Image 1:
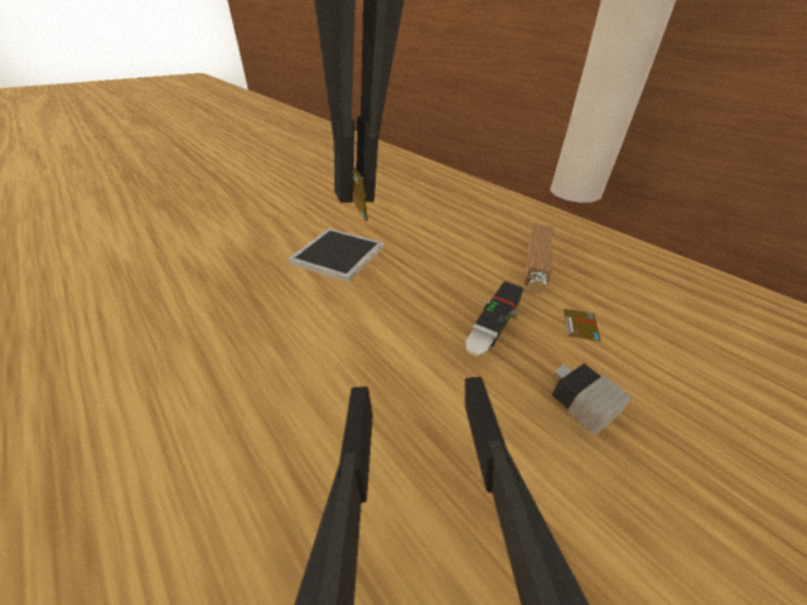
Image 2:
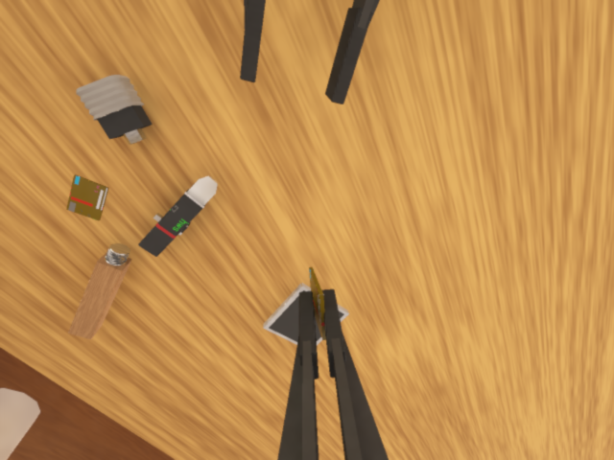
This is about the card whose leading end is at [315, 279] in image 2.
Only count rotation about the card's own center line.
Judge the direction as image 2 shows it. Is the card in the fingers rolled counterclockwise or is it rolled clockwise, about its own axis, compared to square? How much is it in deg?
Counterclockwise, 11 degrees
